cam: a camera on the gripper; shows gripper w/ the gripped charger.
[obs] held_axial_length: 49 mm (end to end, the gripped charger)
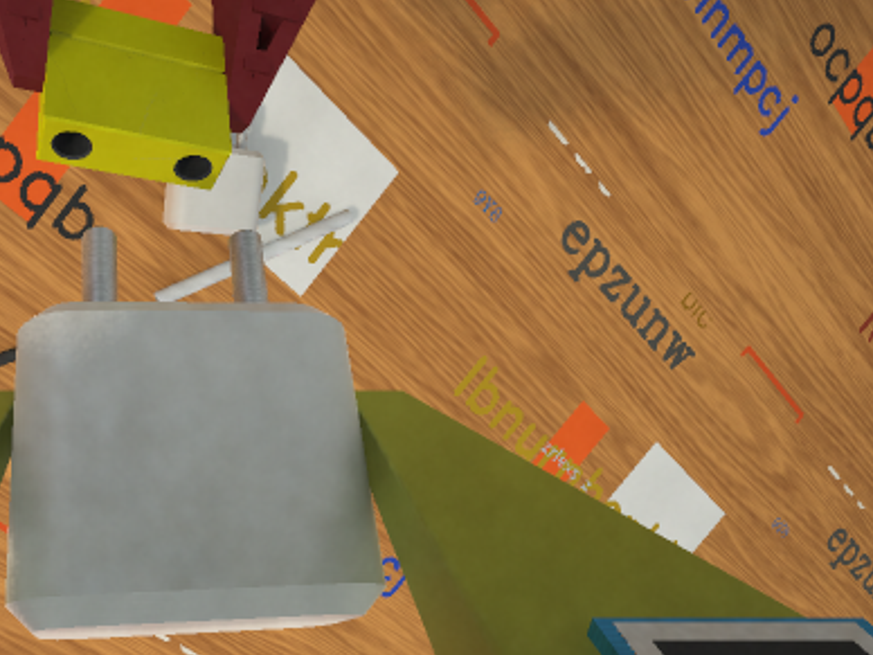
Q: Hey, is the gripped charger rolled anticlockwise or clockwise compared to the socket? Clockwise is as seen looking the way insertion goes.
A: Anticlockwise
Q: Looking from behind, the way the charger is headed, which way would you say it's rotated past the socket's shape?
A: Counterclockwise.
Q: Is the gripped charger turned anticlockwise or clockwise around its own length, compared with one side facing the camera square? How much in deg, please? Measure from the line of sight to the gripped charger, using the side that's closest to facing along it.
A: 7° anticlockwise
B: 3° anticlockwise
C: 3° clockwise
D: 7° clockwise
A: D
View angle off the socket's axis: 49°
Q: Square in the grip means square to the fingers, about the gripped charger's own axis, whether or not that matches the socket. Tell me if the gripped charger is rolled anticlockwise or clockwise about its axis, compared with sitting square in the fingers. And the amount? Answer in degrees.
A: 6° clockwise
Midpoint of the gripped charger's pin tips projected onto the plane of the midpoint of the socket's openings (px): [168, 117]
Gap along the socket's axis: 20.0 mm
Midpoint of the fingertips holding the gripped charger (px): [184, 405]
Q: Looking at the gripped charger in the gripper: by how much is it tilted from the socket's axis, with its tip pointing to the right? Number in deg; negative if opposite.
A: -1
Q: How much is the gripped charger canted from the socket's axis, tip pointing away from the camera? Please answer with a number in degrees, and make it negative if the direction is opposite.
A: 0
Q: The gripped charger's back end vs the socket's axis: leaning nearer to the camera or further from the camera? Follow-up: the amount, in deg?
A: 0°
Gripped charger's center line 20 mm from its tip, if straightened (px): [177, 375]
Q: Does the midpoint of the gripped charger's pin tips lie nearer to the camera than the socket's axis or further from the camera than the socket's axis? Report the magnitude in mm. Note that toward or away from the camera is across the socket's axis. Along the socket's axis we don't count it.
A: 8.3 mm nearer
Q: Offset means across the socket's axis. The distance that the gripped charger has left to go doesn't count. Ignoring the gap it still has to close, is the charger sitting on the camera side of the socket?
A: Yes
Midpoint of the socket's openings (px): [134, 157]
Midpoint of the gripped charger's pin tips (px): [172, 235]
